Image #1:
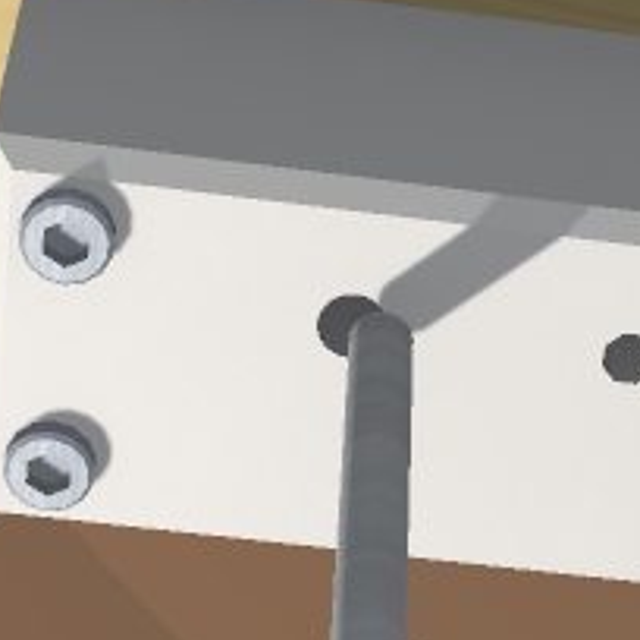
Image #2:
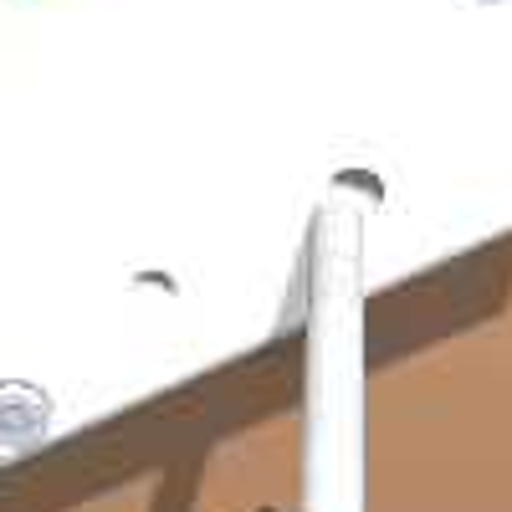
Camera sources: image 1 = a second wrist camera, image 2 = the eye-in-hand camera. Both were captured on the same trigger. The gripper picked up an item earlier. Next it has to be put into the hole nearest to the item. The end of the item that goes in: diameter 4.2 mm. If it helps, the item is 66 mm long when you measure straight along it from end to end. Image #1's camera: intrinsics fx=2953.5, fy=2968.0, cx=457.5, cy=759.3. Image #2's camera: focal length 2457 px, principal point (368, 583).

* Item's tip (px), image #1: (381, 340)
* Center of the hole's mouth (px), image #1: (352, 326)
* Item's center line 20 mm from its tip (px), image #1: (374, 501)
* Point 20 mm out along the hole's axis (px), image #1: (353, 478)
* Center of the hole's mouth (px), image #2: (355, 192)
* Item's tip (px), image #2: (337, 222)
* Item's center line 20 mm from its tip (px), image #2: (334, 353)
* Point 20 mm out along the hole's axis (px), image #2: (350, 328)
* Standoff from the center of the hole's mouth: 2.4 mm
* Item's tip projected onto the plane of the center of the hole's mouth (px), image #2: (337, 206)
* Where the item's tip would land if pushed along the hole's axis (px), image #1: (380, 323)

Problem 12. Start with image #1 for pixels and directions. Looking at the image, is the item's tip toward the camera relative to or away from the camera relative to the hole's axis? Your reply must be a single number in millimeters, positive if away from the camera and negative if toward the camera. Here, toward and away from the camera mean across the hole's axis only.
-0.2

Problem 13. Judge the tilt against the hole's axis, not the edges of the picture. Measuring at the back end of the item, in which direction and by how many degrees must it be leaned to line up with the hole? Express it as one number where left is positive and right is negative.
-1.8°

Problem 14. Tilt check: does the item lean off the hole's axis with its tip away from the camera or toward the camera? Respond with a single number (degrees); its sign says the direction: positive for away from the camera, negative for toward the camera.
-1.1

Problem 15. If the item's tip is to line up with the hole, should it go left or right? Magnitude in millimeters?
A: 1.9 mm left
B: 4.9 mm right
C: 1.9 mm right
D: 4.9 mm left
A

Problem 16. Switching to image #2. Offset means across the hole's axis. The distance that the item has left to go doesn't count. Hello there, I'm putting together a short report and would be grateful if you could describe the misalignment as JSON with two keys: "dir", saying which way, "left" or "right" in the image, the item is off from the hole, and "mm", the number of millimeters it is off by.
{"dir": "left", "mm": 1.4}

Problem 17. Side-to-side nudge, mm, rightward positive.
1.4 mm

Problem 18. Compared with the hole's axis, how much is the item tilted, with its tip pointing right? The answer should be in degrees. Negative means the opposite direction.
-0.7
